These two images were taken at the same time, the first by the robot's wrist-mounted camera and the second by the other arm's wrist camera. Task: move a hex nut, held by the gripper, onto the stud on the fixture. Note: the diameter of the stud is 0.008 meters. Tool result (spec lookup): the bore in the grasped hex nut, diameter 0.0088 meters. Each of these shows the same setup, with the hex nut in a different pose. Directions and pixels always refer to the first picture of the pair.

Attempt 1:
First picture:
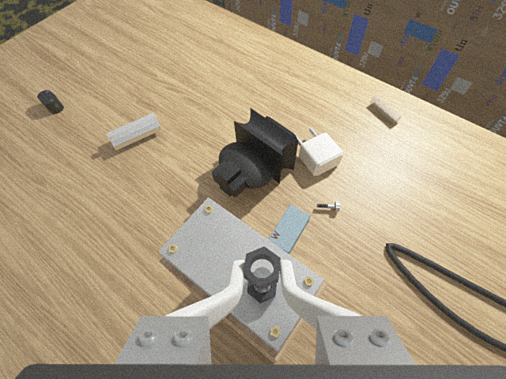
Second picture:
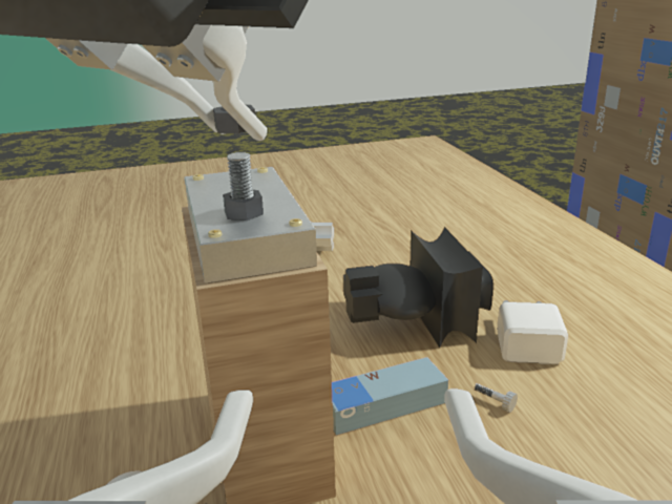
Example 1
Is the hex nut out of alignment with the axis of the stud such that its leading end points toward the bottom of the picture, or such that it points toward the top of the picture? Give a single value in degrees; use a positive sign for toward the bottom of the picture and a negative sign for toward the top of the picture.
0
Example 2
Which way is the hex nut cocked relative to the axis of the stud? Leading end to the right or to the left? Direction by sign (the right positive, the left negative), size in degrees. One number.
0
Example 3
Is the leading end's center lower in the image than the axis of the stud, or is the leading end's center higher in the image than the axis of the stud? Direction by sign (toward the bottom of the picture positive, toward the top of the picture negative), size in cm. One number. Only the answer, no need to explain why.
0.00
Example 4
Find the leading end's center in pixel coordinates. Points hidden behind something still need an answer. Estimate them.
(262, 270)
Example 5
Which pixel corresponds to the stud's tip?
(262, 276)
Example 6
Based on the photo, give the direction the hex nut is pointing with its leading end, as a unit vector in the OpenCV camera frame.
[0.03, 0.48, 0.88]

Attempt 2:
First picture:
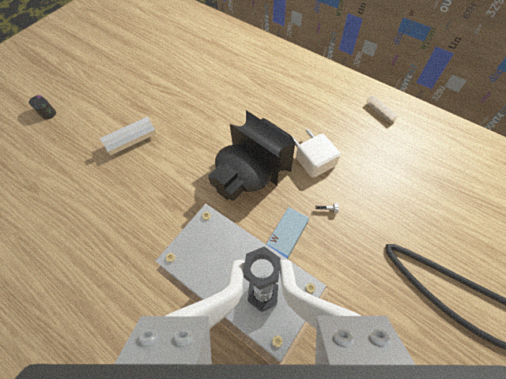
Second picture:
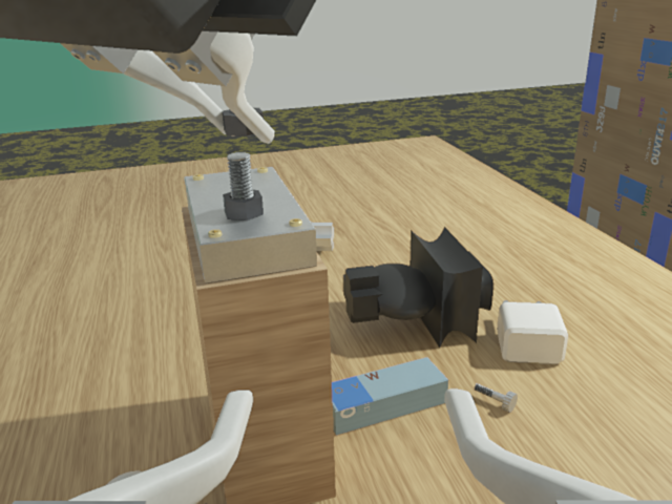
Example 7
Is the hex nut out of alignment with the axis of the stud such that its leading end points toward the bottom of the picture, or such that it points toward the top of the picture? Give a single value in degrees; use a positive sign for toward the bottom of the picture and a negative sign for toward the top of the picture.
0
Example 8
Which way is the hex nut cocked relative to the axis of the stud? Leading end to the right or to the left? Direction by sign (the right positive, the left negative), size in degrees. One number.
0
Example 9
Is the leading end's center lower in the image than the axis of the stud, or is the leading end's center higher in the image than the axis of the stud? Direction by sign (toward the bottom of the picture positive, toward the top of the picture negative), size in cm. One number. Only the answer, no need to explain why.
-0.39
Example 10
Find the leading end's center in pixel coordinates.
(262, 270)
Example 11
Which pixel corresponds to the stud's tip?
(263, 285)
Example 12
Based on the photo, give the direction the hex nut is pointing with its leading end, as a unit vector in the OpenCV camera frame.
[0.03, 0.48, 0.88]

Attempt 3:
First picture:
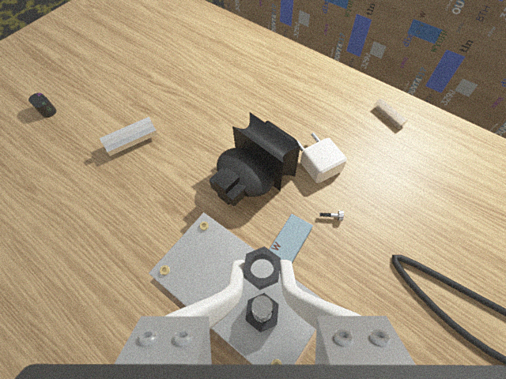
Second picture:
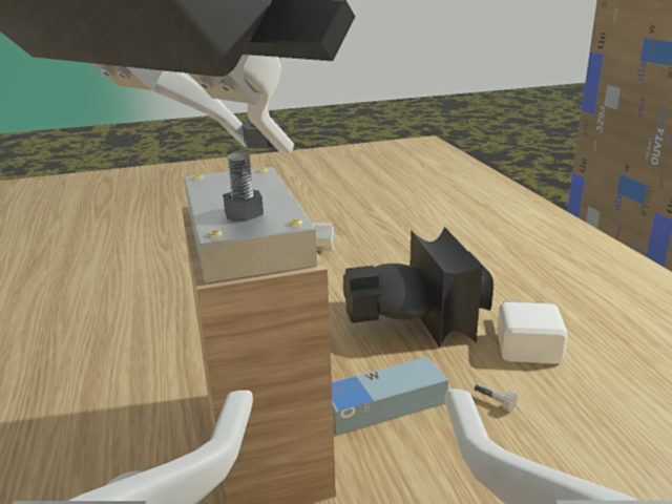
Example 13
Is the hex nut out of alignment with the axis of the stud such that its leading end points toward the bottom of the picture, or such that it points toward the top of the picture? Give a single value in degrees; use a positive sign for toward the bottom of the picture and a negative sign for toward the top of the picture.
0
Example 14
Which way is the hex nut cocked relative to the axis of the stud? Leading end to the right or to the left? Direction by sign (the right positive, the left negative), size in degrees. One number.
0
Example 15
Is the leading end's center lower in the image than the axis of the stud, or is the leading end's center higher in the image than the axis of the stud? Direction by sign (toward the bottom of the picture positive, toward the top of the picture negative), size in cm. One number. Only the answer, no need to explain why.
-1.26
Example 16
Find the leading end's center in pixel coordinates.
(262, 270)
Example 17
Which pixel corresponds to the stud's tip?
(262, 306)
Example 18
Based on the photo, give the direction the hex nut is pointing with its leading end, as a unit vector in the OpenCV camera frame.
[0.03, 0.48, 0.88]
